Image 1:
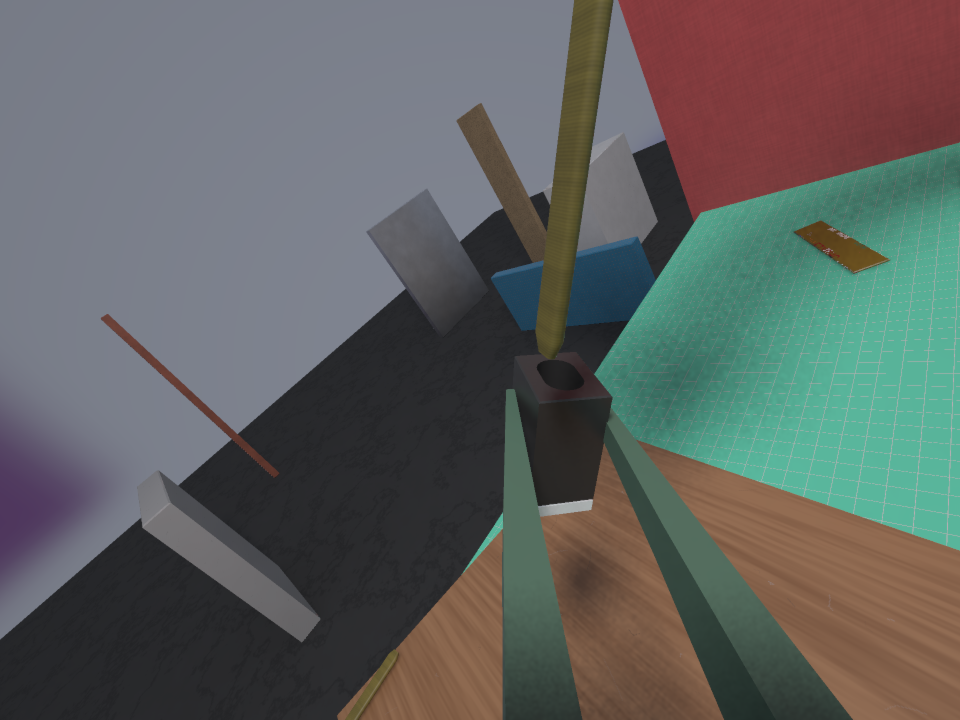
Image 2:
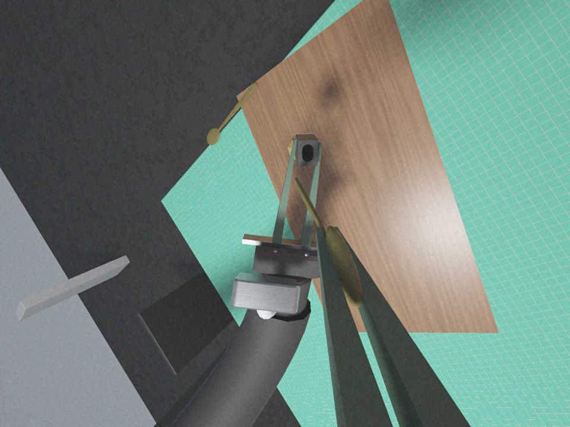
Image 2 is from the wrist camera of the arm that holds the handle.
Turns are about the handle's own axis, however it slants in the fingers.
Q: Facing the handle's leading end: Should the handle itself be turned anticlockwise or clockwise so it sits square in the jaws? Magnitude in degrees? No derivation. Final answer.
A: anticlockwise, 10°
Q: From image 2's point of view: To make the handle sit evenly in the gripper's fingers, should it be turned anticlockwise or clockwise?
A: clockwise
